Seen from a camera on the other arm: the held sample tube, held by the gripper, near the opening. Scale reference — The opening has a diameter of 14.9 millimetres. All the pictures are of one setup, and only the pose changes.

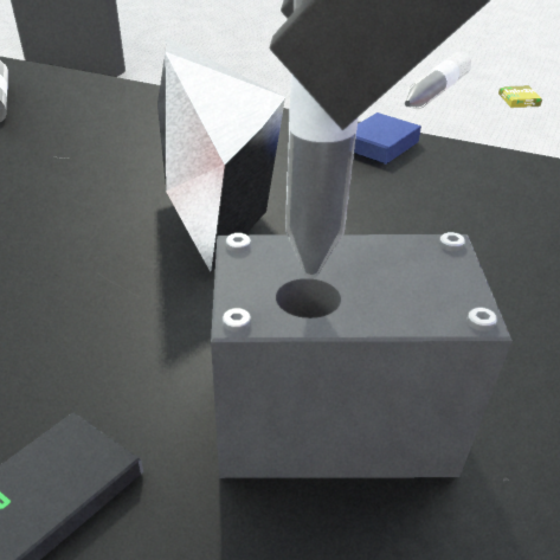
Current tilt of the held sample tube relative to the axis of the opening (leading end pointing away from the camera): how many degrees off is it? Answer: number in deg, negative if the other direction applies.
0
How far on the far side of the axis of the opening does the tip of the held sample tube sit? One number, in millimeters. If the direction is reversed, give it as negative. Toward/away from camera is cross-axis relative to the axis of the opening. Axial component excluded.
2.7
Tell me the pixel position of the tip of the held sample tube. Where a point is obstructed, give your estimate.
(311, 274)

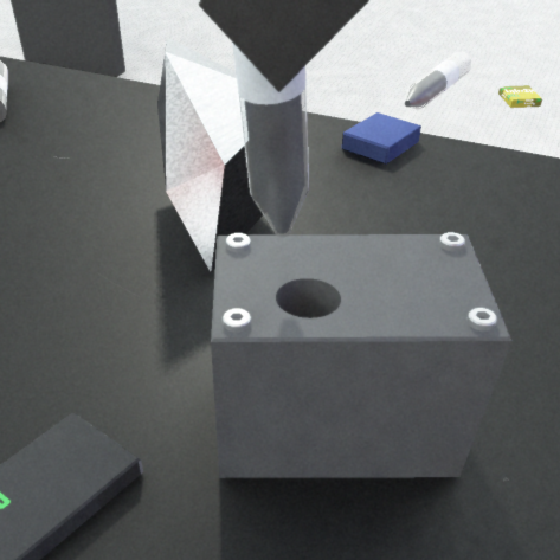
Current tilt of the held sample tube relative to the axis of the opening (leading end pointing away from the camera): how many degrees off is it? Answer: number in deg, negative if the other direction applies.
6
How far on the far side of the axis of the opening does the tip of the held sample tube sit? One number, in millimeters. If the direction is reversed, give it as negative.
9.2
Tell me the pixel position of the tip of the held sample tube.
(282, 233)

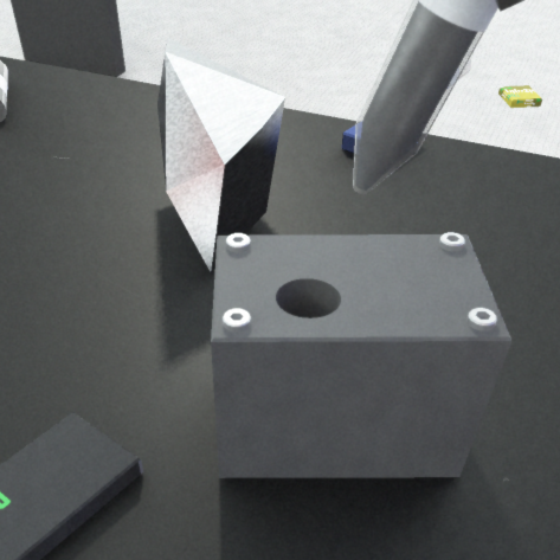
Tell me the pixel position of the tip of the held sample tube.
(360, 189)

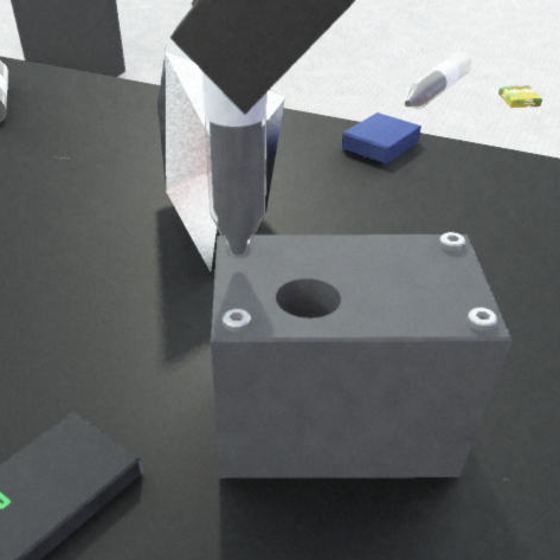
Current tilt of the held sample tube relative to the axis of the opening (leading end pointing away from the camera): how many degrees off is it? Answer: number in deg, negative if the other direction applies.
0
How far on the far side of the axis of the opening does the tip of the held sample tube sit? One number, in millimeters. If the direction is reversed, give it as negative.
12.6
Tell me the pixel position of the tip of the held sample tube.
(238, 254)
